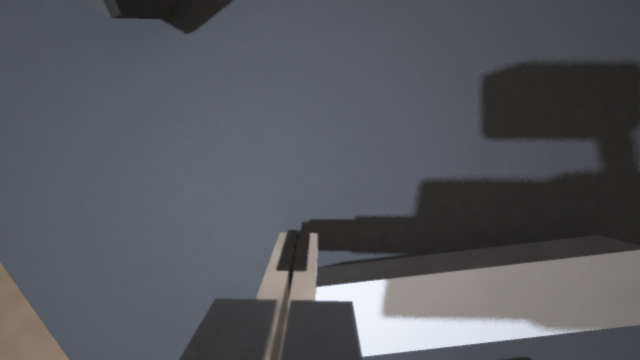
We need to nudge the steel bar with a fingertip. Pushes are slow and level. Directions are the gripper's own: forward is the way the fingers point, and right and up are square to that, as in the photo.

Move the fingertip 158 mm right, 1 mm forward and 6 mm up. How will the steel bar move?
It slides along with almost no turn.

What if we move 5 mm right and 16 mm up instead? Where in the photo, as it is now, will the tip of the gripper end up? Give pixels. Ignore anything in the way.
[308, 215]

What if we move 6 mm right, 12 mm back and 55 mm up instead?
[311, 136]

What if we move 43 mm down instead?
[298, 319]

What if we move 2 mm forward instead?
[299, 243]

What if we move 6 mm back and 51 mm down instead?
[297, 340]
